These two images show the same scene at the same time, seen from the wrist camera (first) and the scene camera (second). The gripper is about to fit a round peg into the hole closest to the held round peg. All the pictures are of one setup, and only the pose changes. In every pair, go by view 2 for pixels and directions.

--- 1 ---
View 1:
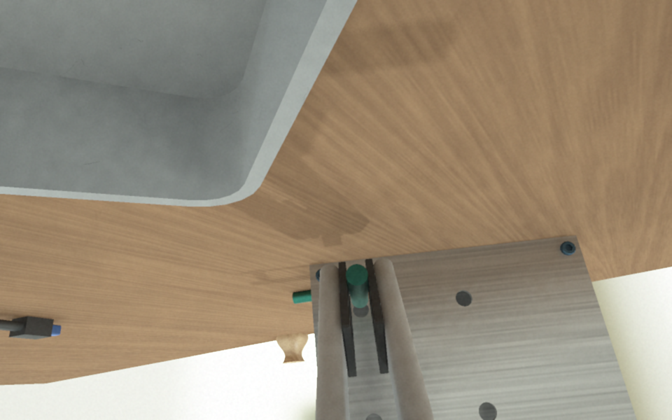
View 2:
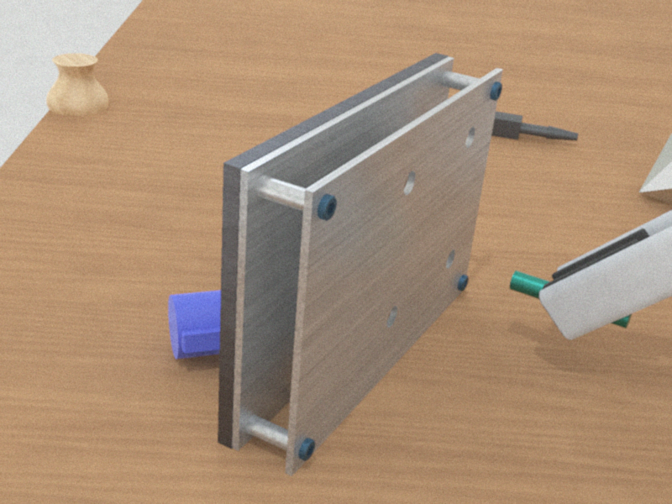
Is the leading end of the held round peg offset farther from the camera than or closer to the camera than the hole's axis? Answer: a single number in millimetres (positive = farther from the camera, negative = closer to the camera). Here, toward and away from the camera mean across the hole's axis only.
0.0
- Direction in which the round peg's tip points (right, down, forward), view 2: [-0.86, -0.30, 0.40]
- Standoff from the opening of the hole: 21.8 mm

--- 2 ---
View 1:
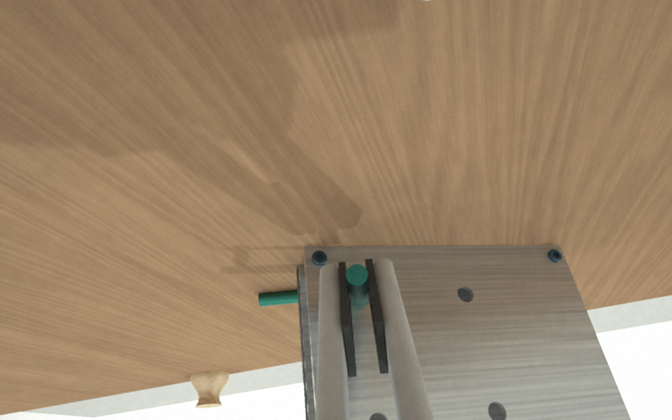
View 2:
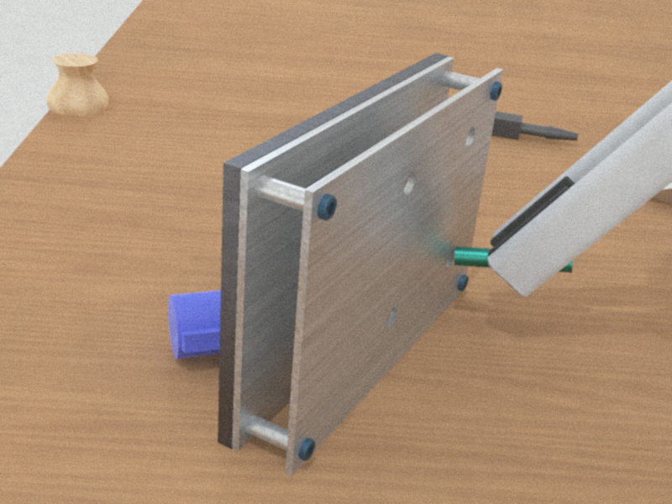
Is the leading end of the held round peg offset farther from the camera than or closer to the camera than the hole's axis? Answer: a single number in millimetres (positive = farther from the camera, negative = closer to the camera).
0.4
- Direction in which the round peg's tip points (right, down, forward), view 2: [-0.97, -0.06, 0.23]
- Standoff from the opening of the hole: 1.1 mm

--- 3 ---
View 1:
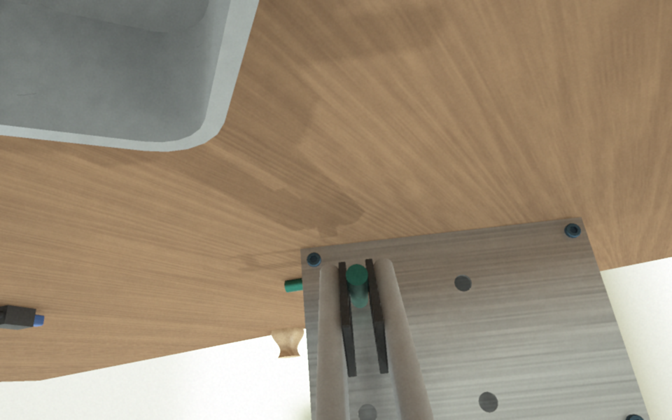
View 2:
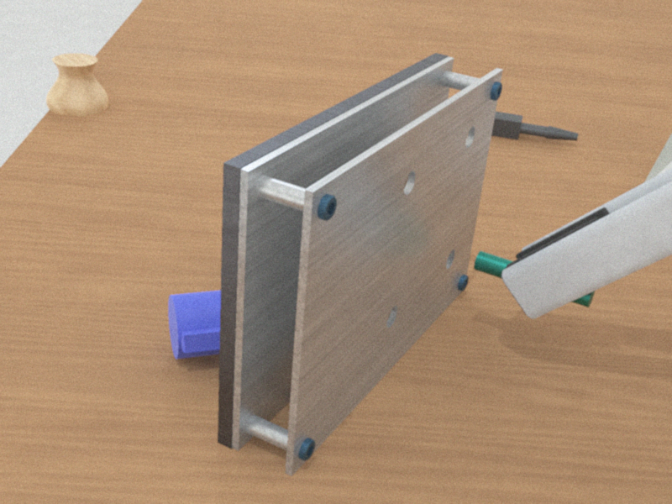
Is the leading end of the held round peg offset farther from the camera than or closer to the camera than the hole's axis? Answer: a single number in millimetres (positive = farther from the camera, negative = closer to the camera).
-3.6
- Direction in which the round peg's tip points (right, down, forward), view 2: [-0.86, -0.30, 0.40]
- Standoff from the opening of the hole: 9.8 mm
